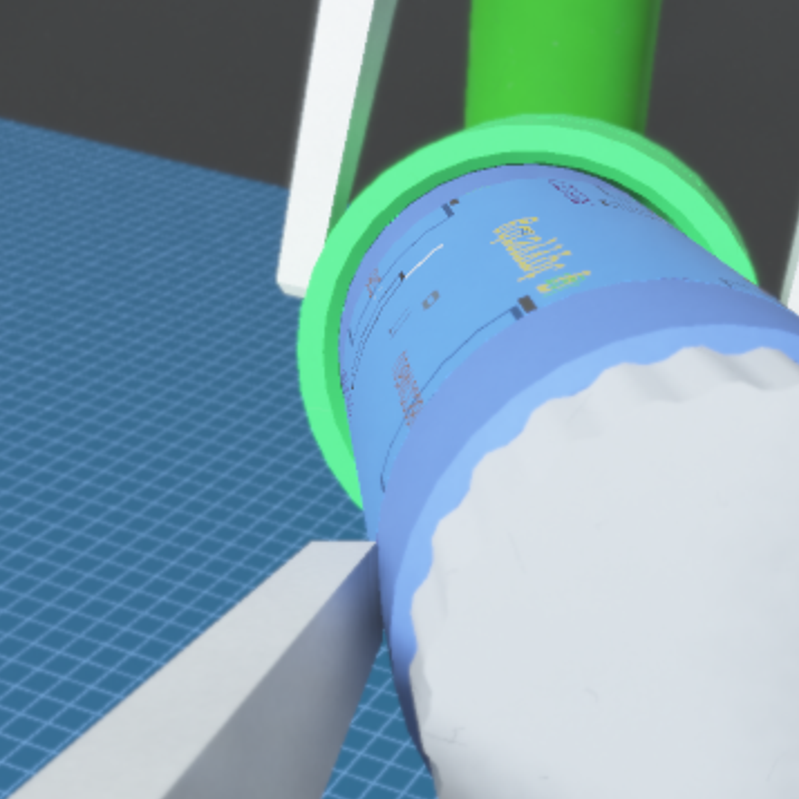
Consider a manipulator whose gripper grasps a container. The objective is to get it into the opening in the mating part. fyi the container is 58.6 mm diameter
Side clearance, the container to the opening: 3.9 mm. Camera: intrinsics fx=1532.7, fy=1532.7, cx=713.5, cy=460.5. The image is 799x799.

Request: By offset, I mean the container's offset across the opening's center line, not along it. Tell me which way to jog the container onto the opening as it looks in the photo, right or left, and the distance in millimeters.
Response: Right, 1 millimeter

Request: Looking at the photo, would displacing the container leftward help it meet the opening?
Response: No

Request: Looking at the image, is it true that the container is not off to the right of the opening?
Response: Yes

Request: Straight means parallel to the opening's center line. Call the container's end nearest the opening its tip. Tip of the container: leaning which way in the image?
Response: Left

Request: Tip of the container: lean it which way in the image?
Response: Right

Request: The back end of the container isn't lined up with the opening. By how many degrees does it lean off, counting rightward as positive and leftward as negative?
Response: +14°

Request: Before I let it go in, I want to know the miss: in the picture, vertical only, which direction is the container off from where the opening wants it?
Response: Up

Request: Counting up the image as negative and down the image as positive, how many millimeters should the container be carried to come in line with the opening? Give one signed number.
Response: +5 mm

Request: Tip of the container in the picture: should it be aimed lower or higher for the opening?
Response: lower

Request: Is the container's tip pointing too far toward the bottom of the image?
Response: No

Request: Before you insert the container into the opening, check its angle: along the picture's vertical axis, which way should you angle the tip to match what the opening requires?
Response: Down
